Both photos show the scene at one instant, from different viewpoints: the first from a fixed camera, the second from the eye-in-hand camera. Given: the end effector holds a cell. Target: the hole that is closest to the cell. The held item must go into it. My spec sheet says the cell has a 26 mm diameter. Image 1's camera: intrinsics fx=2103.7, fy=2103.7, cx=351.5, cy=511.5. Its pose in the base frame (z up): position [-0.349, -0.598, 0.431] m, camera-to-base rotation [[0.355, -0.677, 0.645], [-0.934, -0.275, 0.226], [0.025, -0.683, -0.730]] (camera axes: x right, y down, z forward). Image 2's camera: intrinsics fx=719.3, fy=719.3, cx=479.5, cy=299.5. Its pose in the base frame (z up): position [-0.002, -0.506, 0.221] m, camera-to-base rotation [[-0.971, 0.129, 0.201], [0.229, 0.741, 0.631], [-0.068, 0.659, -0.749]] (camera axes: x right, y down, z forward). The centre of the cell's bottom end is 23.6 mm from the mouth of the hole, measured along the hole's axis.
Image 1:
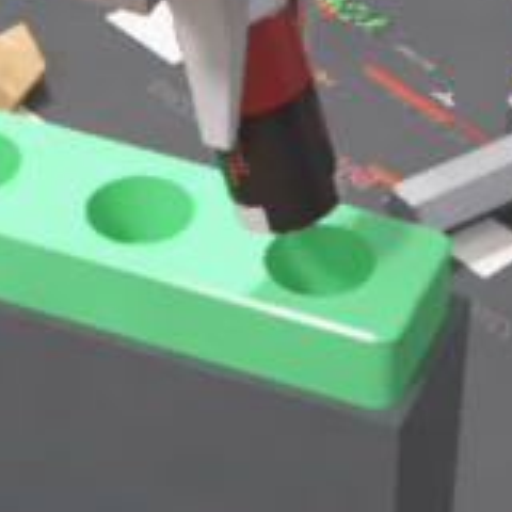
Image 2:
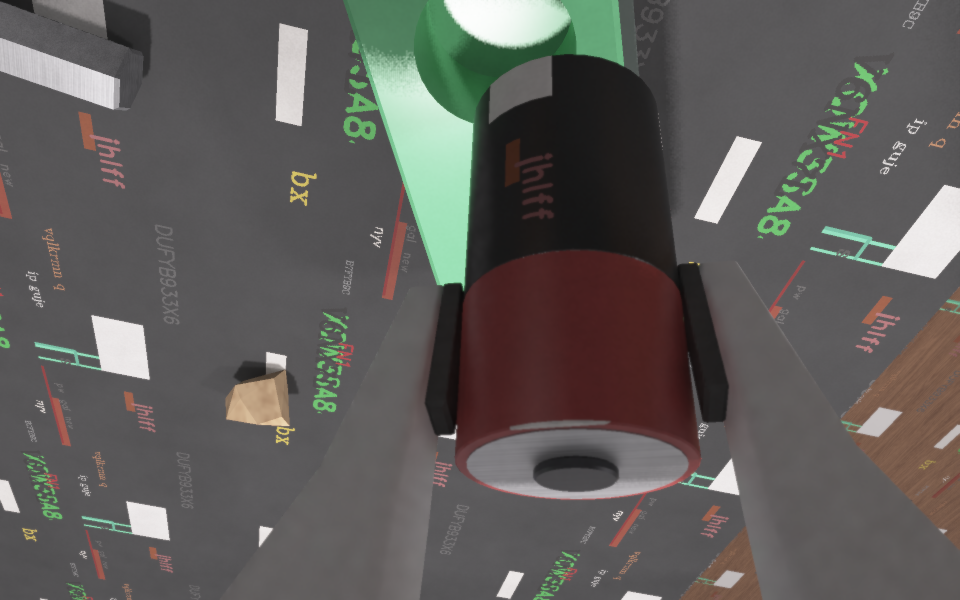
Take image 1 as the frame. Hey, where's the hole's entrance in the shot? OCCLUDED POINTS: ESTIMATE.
(319, 259)
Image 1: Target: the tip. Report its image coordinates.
(290, 205)
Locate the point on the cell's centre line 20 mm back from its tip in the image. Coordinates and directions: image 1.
(267, 128)
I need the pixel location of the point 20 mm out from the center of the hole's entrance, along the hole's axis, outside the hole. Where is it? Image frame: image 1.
(320, 193)
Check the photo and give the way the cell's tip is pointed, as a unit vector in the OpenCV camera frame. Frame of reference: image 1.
[0.25, 0.76, 0.60]
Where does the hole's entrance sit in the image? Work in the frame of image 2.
(494, 52)
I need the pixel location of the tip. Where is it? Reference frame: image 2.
(564, 125)
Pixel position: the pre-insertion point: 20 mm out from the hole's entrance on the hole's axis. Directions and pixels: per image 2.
(487, 107)
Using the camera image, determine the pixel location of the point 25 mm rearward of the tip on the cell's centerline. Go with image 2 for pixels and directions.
(569, 272)
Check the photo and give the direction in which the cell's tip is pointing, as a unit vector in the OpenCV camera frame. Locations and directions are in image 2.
[0.04, -0.86, 0.51]
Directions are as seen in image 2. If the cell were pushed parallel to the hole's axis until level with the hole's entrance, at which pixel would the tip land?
(561, 58)
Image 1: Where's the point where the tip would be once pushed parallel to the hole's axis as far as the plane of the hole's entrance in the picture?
(290, 283)
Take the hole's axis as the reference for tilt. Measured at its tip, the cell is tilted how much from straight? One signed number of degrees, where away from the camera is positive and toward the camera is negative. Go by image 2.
-18°
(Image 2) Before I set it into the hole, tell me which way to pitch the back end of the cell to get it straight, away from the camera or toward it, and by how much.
Toward the camera by 18°
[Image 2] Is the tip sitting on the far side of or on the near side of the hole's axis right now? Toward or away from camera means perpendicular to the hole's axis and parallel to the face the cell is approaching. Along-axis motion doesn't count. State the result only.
Far side
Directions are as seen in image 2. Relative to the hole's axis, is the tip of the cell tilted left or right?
Left
